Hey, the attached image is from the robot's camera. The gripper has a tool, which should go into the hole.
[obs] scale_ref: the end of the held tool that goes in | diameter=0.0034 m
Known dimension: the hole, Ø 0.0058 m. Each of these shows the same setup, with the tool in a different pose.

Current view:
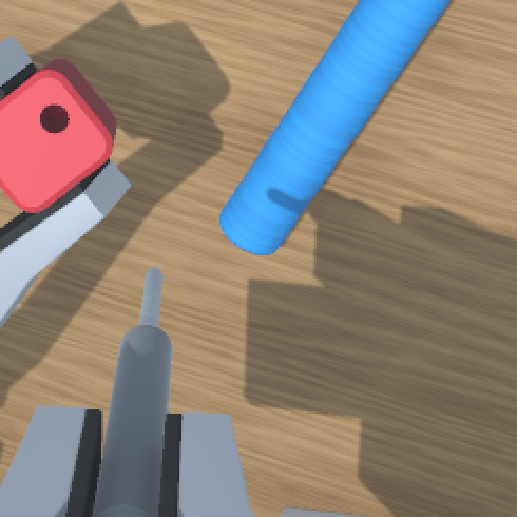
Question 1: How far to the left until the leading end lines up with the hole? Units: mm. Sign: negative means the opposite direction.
19.6
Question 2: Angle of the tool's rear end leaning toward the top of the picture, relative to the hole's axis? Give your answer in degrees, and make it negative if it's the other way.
-9
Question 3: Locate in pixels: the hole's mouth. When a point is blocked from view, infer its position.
[54, 119]
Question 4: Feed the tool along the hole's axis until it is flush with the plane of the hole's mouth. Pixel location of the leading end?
[155, 254]

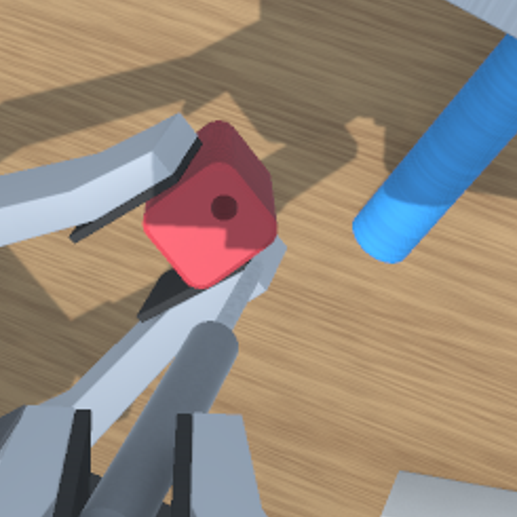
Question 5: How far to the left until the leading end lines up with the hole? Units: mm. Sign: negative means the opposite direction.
6.7
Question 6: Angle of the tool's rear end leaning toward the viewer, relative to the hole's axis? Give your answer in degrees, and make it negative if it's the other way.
-1
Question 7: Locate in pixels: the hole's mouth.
[224, 207]
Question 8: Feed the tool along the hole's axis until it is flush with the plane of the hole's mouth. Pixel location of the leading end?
[256, 210]
